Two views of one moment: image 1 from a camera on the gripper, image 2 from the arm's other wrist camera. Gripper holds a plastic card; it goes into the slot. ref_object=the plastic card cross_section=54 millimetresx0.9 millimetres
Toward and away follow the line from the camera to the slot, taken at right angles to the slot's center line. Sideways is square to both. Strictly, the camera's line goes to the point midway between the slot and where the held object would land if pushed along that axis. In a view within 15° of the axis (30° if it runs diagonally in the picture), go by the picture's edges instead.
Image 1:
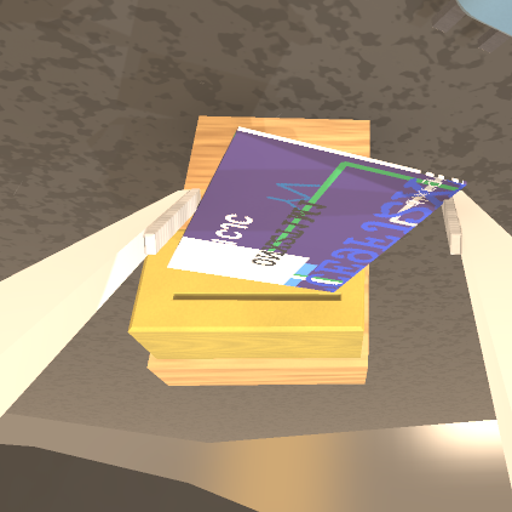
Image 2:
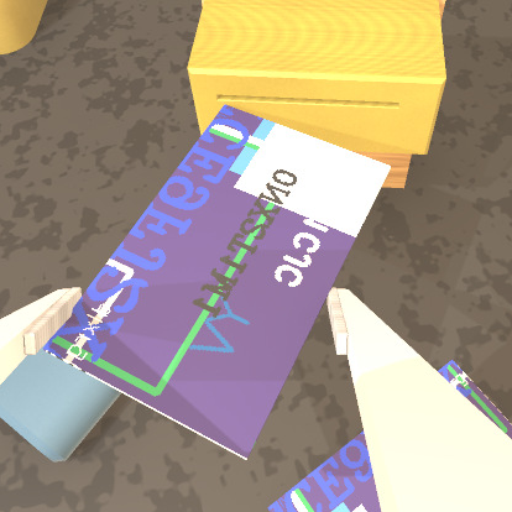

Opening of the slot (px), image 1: (257, 296)
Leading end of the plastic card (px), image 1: (254, 279)
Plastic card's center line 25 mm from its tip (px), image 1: (277, 252)
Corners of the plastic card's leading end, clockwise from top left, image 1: (172, 265), (329, 289), (329, 292), (171, 268)
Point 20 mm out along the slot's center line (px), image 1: (250, 276)
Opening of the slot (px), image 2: (307, 101)
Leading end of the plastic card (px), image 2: (304, 134)
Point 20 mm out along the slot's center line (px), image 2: (302, 152)
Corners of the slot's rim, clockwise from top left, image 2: (218, 95), (397, 103), (397, 107), (218, 100)
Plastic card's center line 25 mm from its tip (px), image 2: (265, 197)
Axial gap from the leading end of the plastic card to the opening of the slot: 12 mm
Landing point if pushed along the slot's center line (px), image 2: (307, 106)
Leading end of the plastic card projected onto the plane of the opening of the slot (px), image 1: (258, 290)
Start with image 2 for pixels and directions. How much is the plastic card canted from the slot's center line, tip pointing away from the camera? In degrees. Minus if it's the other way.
-2
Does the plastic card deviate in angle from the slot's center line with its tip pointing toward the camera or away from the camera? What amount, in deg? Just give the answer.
2° toward
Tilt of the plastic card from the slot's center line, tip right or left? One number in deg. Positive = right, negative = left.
21
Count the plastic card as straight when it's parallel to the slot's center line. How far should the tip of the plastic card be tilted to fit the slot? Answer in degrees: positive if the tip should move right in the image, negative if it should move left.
-21°
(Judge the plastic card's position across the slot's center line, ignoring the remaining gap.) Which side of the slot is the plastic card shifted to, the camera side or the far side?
The far side, 2 mm.
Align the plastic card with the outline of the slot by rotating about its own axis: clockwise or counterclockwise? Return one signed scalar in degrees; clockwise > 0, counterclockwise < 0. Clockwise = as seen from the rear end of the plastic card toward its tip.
-1
